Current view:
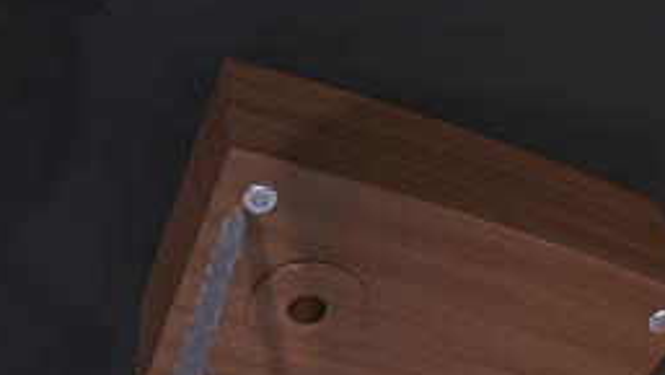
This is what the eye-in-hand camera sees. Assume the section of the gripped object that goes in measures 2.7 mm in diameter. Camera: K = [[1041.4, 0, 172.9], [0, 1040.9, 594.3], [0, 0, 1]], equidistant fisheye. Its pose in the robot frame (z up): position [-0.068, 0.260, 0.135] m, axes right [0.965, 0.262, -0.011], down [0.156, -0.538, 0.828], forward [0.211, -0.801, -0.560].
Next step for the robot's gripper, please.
Swing the gripped object's back end 11° right and 4° away from the camera, pivoting on its tip. Shift the gripped object 0.0073 m right and 0.0202 m away from the camera. Then slide it straight in.

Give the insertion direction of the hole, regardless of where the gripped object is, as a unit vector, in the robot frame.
[0.00, 0.00, -1.00]

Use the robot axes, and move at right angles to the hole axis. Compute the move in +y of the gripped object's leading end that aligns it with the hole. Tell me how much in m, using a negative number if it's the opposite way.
-0.0156

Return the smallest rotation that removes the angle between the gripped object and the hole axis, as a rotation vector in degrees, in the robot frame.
[0, 12, 0]

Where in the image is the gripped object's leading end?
(239, 206)

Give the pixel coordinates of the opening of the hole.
(307, 312)

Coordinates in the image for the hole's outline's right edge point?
(326, 310)

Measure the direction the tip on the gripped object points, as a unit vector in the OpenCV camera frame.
[0.21, -0.78, 0.59]

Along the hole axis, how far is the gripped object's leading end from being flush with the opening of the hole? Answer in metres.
0.0024 m

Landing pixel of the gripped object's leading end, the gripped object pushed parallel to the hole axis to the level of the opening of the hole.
(239, 195)

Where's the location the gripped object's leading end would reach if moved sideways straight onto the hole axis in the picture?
(308, 323)

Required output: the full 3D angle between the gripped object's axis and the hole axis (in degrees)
12°
